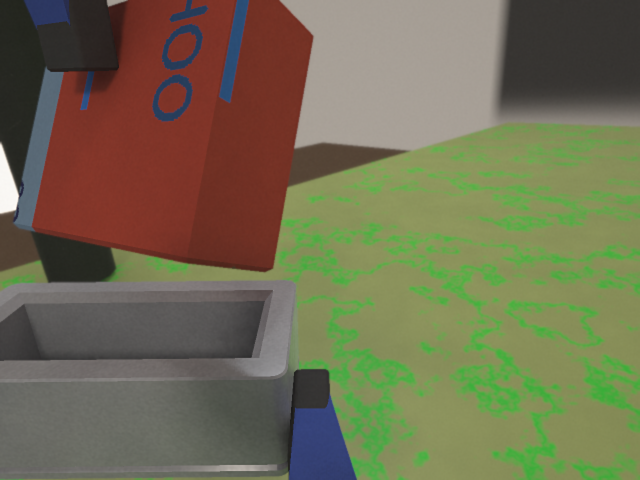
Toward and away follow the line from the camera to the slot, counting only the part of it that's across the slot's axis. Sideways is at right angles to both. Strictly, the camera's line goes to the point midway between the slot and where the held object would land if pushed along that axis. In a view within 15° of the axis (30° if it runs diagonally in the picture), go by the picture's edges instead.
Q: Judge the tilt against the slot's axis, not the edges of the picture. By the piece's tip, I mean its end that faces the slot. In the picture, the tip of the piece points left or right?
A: left
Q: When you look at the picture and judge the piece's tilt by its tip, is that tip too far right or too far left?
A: The tip is too far left.
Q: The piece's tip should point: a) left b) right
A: b
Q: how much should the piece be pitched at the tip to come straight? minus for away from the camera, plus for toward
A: -18°
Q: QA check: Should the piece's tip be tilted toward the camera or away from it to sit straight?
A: The tip should be tilted 18° away from the camera.
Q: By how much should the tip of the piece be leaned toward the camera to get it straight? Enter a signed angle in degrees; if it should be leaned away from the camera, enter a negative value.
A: -18°
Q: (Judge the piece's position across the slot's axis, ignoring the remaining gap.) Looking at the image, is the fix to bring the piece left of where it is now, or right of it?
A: The fix is to bring it left.
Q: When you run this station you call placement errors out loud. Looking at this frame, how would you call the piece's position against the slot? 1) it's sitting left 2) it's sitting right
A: 2
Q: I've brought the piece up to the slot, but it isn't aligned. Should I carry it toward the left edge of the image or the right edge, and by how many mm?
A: The left edge, 4 mm
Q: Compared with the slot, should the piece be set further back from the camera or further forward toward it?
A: Further back
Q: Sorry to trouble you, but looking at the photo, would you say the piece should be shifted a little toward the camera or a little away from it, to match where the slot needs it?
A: away
